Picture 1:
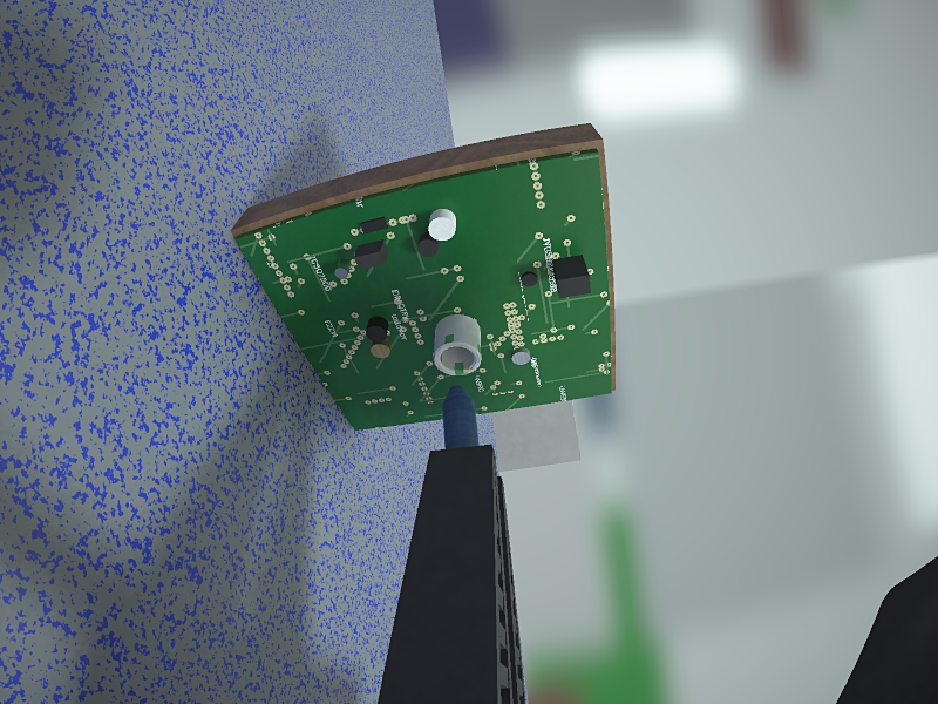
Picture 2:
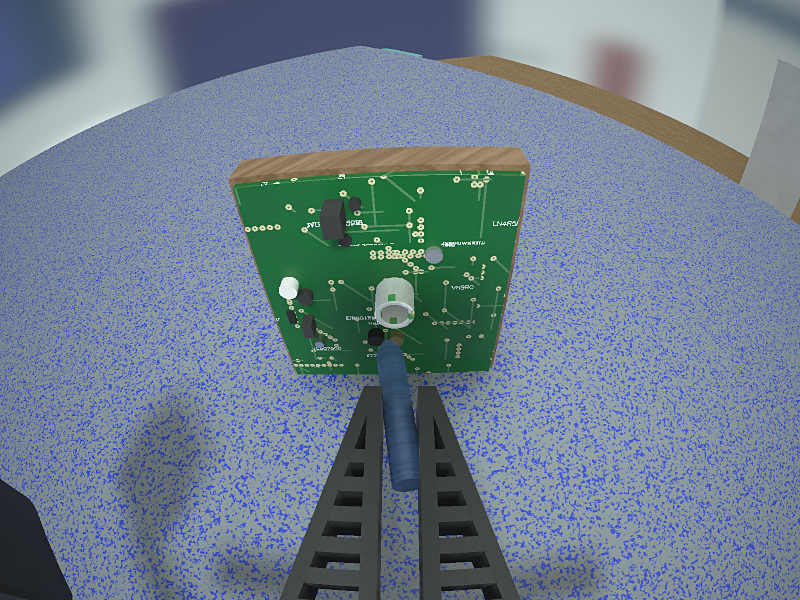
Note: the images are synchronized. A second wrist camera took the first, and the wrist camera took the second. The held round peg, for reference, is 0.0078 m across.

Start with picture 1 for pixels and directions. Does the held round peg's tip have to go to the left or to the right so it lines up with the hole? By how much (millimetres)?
Left, 0.2 mm

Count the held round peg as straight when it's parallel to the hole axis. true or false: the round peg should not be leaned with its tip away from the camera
false

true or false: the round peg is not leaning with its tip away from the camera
true

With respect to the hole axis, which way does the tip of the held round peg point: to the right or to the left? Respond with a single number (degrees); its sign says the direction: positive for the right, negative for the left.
-5

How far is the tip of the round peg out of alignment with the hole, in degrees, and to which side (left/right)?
5 degrees, left

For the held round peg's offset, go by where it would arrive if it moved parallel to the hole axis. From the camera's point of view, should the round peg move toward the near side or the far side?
Toward the far side.

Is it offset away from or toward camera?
Toward
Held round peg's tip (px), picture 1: [457, 389]
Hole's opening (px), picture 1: [457, 360]
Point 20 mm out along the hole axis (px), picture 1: [455, 421]
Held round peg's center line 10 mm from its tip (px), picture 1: [460, 424]
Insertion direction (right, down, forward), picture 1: [0.00, -0.70, 0.71]
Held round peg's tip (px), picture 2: [388, 343]
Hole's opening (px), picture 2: [394, 316]
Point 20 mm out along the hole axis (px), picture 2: [393, 367]
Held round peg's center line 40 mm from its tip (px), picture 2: [406, 467]
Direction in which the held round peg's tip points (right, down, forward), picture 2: [-0.12, -0.65, 0.75]
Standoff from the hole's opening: 11.6 mm
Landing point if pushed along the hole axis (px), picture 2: [388, 314]
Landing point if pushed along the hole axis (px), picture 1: [457, 355]

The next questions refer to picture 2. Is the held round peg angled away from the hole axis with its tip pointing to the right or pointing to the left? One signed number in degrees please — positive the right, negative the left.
-7

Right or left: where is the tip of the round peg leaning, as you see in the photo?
left

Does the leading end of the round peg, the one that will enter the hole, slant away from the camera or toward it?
away

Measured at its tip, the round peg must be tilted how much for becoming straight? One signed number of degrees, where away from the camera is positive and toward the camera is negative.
-4°
